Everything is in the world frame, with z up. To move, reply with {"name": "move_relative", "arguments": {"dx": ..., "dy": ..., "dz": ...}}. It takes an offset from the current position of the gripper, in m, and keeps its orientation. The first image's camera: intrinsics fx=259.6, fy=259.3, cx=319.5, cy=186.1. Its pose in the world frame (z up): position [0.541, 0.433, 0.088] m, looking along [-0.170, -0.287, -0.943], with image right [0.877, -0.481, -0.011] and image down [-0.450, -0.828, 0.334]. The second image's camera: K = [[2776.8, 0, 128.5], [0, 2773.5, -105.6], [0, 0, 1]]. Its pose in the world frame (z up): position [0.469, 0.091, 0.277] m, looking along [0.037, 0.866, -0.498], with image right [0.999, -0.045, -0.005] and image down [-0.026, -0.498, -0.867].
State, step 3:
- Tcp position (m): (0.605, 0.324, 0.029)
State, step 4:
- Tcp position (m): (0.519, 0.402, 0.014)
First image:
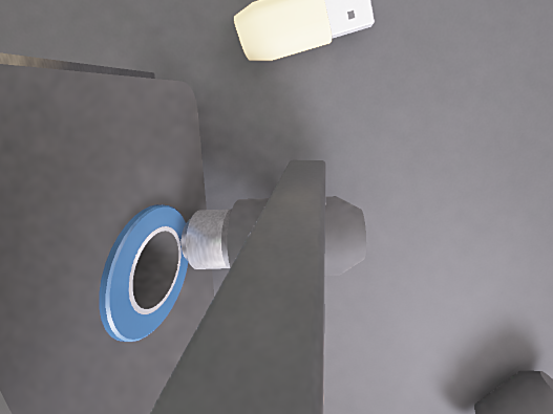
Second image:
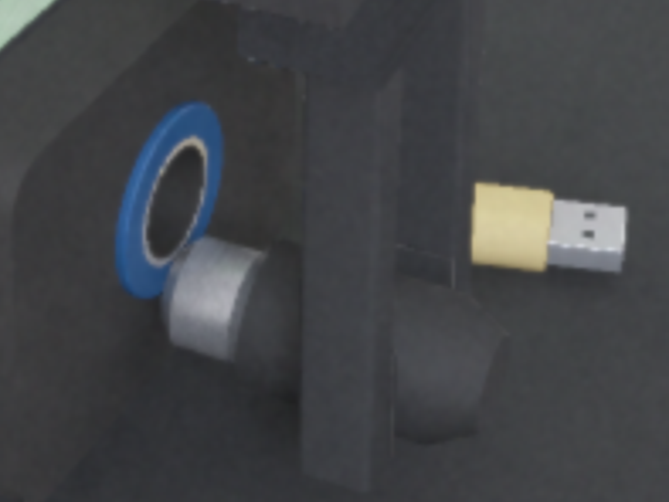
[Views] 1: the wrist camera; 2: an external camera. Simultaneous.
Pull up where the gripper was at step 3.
(0.605, 0.324, 0.029)
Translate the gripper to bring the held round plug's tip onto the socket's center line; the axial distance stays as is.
{"name": "move_relative", "arguments": {"dx": 0.000, "dy": 0.001, "dz": 0.014}}
